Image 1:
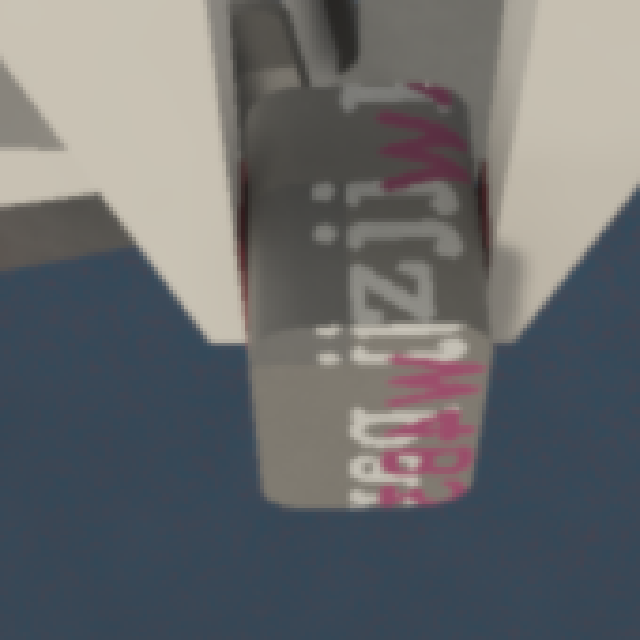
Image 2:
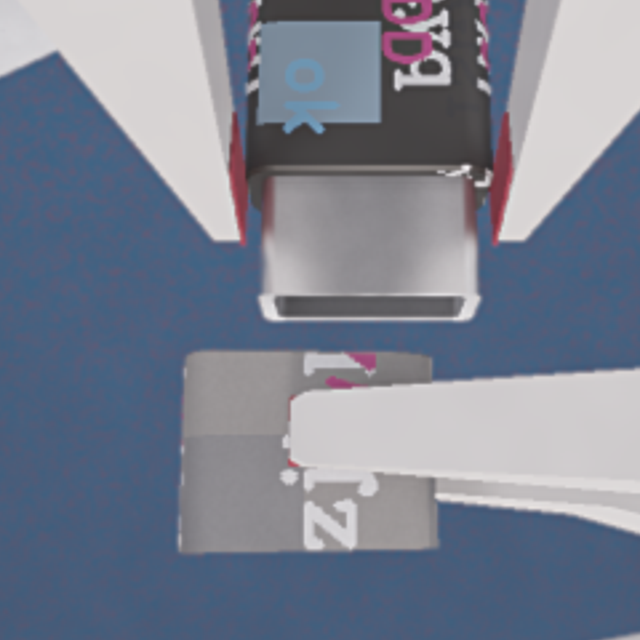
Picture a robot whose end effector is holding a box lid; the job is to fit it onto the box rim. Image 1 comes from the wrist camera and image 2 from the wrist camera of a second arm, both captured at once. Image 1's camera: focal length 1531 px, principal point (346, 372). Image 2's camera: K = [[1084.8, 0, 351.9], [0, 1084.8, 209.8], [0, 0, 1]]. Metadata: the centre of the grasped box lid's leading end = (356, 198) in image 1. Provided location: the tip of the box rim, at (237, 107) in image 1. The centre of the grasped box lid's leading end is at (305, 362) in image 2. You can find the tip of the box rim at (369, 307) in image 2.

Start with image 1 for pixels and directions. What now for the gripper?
Turn the box lid 10° counterclockwise, as seen from its back end. Move the box lid 13 mm left and 7 mm toward the camera. Then slide it straight on.

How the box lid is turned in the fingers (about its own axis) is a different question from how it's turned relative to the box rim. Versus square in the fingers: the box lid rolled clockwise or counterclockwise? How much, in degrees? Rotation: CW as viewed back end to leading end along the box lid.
0°

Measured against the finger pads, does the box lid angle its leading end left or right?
Left
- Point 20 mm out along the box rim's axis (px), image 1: (232, 268)
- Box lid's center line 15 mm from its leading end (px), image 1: (363, 315)
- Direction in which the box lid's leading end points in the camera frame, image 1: [-0.04, -0.86, 0.51]
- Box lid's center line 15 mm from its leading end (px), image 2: (305, 461)
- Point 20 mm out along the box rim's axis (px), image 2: (369, 445)
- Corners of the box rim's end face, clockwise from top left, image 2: (257, 293), (481, 293), (469, 320), (266, 320)
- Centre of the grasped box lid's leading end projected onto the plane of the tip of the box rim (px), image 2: (306, 323)
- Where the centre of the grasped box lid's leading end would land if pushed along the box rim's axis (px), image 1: (356, 152)
